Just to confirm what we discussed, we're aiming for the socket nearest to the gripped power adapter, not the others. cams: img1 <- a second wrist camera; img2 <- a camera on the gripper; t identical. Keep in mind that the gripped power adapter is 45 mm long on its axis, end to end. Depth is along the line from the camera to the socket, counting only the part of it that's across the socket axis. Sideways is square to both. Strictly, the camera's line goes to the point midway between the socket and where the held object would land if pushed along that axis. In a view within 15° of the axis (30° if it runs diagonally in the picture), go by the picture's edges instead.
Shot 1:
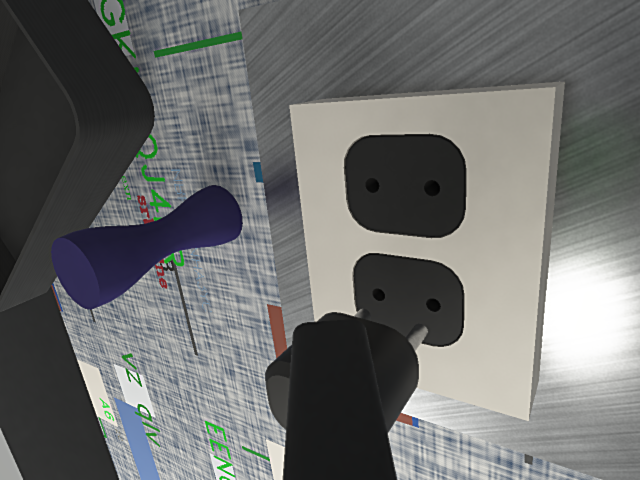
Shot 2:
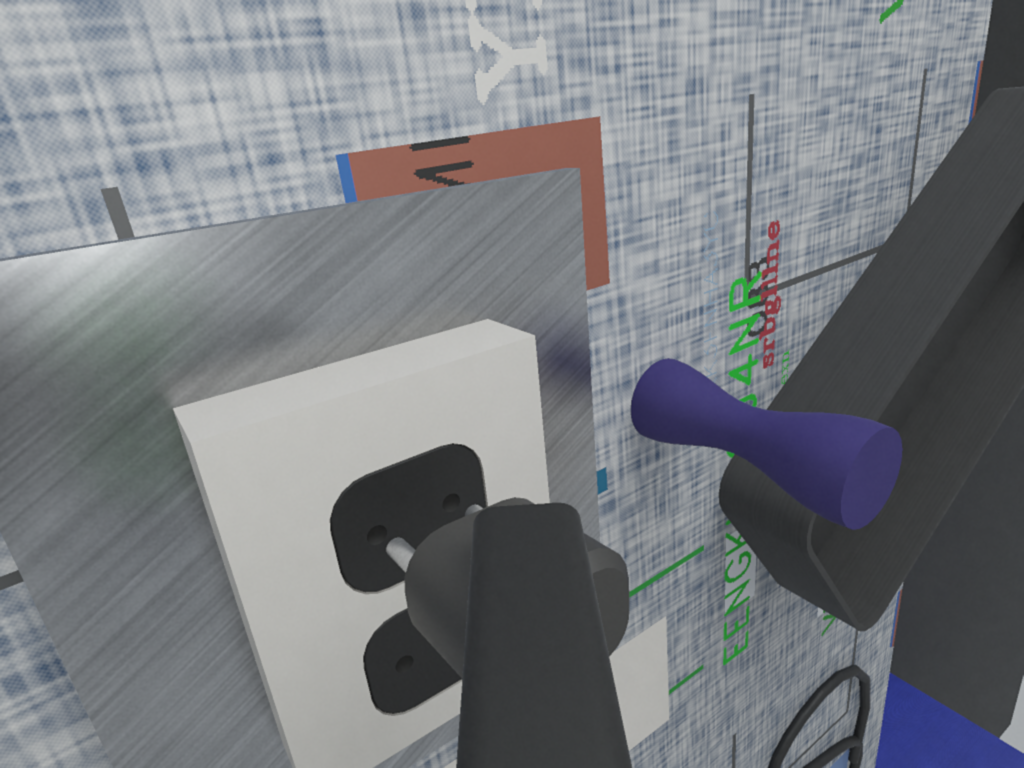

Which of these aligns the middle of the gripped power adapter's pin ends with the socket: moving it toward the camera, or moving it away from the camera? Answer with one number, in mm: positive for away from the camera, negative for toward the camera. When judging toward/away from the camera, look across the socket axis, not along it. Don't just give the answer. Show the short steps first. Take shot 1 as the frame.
Shot 1: leading end at (392, 321), socket at (405, 299)
Shot 2: leading end at (434, 529), socket at (415, 518)
Let g be the gap along the axis, d the offset away from shot 1's camera, and s the offset to the right in shot 1
s ≈ 1.4 mm
In shot 1 it looks 7.6 mm out along the axis: 0.59 g + 0.81 d - 0.01 s = 7.6
In shot 2 it looks 4.7 mm out along the axis: 0.61 g - 0.34 d - 0.71 s = 4.7
Solving: g = 10.4 mm, d = 1.8 mm
Answer: -1.8
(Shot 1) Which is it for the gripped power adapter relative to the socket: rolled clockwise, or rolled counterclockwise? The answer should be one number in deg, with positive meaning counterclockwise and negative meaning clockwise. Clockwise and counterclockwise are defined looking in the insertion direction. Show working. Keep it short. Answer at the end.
Across its leading end, its midline runs from (360, 312) to (428, 330)
Matched to the socket, that would run from (360, 313) to (428, 329)
So it's rolled about 2° clockwise
Answer: -2
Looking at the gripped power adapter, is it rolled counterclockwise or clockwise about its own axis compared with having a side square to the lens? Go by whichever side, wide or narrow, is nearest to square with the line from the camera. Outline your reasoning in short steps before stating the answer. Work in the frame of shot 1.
Across its leading end, its midline runs from (360, 312) to (428, 330)
Square to the camera, that would run from (364, 296) to (422, 346)
So it's rolled about 33° counterclockwise
Answer: counterclockwise
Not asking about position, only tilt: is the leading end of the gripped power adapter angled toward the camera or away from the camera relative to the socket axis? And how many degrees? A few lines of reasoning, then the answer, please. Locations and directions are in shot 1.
Leading end at (392, 321)
10 mm back along its center line: (377, 338)
If it were straight, that would be at (378, 337)
The difference has a component of 1.3 px away from the camera
At about 2.54 px/mm, that's 1.3 / 2.54 = 0.5 mm
Its back end leans asin(0.5 / 10) = 3° that way, so its leading end points toward the camera
Answer: toward, 3°
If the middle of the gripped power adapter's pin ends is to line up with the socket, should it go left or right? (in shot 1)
left
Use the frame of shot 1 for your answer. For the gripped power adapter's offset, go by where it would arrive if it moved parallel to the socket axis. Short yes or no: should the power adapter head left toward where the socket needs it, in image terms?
Yes
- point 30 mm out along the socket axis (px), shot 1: (363, 348)
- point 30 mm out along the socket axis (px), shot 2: (483, 584)
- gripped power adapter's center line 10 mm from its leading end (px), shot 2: (458, 548)
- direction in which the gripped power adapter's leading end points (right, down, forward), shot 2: [-0.58, -0.22, 0.78]
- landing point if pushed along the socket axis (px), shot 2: (413, 509)
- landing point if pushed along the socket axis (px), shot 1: (405, 306)
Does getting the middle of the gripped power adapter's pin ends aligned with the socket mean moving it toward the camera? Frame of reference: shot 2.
no
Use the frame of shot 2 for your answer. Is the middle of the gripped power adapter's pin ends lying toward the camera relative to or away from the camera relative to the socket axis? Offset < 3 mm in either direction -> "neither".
neither
